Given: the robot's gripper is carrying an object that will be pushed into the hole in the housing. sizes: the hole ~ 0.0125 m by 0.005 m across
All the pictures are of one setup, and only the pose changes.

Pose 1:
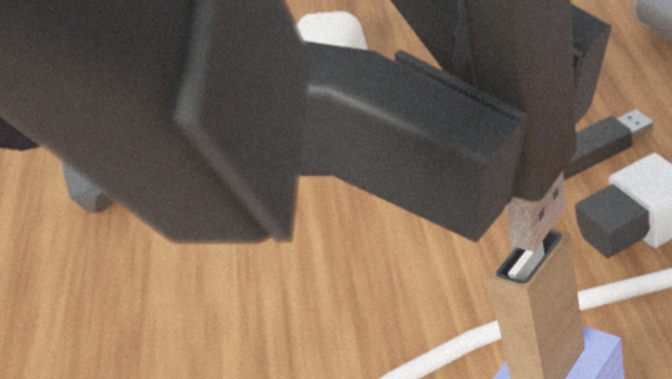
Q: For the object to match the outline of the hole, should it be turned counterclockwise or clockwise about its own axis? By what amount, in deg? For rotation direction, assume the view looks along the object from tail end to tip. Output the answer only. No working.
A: clockwise, 3 degrees
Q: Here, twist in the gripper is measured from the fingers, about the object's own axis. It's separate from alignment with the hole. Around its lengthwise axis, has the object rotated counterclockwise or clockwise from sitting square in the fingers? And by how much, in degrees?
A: counterclockwise, 3 degrees
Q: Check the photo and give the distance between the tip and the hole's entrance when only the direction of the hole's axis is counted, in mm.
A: 8.8 mm

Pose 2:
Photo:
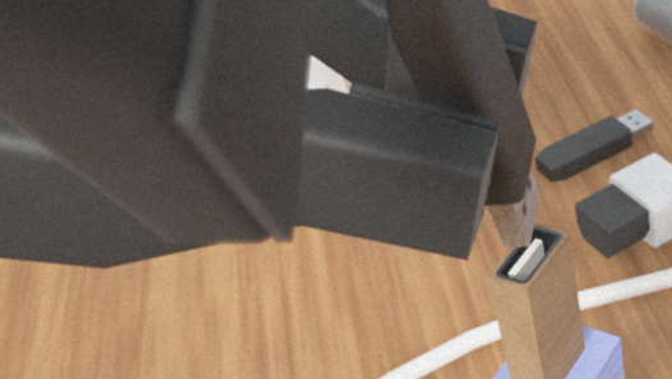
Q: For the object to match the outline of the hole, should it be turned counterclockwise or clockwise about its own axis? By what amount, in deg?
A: clockwise, 19 degrees
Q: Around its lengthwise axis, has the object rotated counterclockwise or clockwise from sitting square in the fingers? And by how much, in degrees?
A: 0 degrees
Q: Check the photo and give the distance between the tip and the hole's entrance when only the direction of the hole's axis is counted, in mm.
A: 7.8 mm

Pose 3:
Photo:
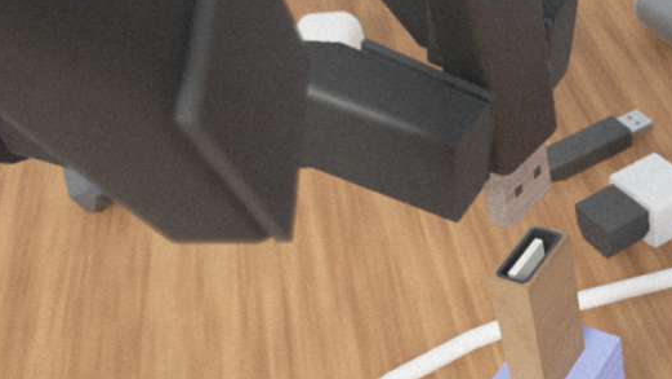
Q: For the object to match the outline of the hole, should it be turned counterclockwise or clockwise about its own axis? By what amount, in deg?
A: counterclockwise, 5 degrees
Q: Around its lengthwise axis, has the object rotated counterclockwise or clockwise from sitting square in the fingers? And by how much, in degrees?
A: clockwise, 7 degrees
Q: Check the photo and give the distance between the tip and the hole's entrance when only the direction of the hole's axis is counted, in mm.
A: 11.2 mm

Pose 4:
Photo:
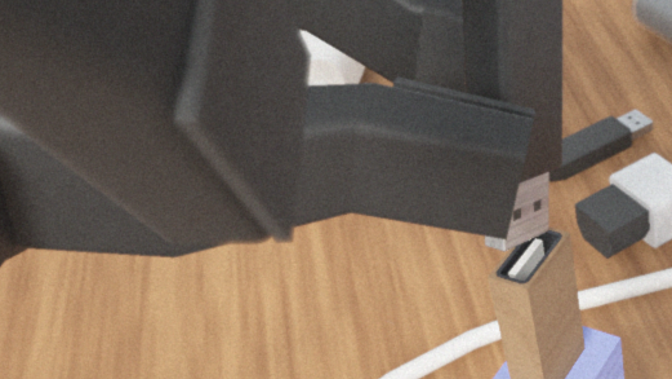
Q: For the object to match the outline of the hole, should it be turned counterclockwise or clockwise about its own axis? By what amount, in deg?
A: counterclockwise, 8 degrees
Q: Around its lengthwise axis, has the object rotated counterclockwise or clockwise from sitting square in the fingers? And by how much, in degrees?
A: clockwise, 32 degrees
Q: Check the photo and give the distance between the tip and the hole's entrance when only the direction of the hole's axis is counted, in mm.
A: 4.2 mm
